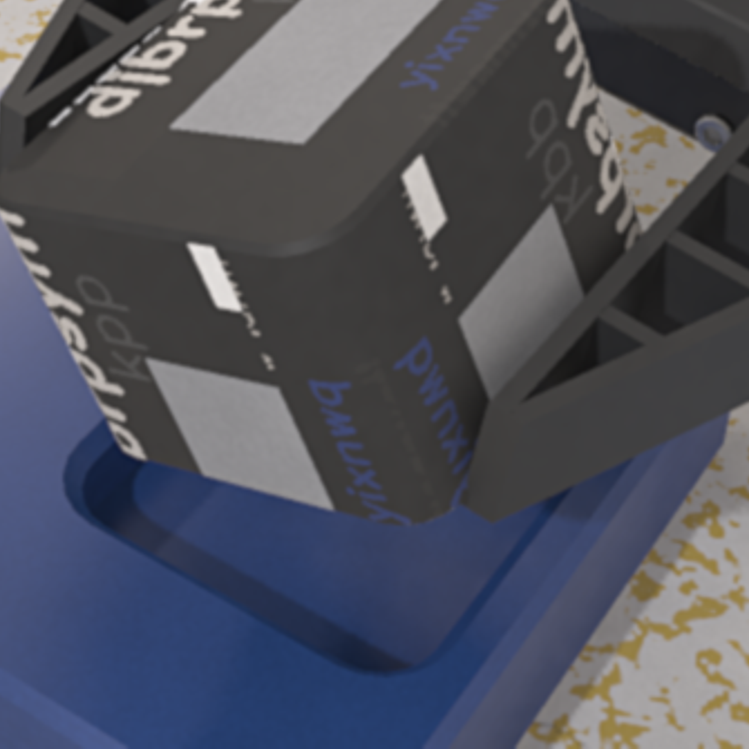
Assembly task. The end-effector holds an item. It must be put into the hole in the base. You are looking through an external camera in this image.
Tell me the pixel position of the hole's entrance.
x=339, y=448
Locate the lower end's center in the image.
x=382, y=341
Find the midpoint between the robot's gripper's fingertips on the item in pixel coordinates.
x=235, y=304
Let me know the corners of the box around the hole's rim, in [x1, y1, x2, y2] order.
[55, 260, 608, 682]
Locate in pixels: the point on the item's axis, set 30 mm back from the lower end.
x=280, y=98
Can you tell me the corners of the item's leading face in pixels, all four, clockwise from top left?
x=338, y=191, x=660, y=235, x=439, y=537, x=105, y=446
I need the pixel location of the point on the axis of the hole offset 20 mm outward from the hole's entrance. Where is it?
x=345, y=317
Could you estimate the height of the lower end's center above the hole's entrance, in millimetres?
26 mm
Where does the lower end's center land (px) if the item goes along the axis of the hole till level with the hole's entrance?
x=371, y=512
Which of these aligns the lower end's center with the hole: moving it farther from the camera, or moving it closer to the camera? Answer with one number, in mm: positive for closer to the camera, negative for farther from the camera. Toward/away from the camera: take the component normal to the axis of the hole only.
-9
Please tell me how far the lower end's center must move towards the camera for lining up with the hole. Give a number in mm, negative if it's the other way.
-9
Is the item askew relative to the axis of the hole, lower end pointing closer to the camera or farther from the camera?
closer
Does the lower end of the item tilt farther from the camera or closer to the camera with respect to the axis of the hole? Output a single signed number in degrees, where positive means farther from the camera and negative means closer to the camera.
-6
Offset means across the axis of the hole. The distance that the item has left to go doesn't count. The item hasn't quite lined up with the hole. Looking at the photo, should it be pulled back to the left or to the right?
It should be pulled back to the left.
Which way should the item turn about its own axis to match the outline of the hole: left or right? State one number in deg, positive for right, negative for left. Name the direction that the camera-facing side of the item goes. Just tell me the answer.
1
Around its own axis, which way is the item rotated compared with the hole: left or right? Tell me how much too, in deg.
left, 1 deg
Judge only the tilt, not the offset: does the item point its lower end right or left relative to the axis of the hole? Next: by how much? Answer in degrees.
right, 21 deg
